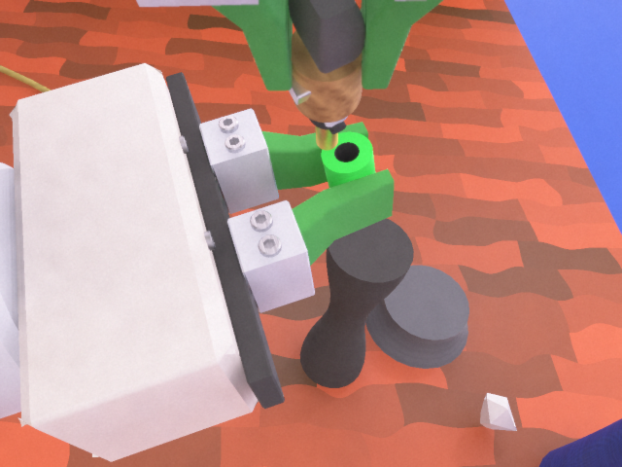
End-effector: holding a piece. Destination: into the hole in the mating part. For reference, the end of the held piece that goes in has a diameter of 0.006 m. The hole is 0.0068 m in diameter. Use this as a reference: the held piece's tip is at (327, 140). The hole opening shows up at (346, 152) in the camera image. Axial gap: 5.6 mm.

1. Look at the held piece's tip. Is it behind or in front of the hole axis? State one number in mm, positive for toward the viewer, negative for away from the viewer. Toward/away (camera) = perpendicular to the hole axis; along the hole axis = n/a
-0.9

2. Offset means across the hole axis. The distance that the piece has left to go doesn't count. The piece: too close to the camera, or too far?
Too far

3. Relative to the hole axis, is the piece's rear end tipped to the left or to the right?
right

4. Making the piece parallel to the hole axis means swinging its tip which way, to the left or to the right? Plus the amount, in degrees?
right, 6 deg

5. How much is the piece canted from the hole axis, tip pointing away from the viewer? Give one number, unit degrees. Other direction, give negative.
16

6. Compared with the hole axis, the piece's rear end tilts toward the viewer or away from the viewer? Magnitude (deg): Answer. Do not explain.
toward, 16 deg

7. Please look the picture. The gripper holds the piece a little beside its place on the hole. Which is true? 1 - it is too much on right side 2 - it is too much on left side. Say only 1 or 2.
2

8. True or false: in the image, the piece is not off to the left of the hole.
False
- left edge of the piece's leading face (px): (316, 142)
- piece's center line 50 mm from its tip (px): (326, 23)
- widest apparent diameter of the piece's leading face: 22 px
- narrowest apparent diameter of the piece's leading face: 20 px
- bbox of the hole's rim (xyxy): [334, 142, 359, 162]
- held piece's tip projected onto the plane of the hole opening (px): (330, 153)
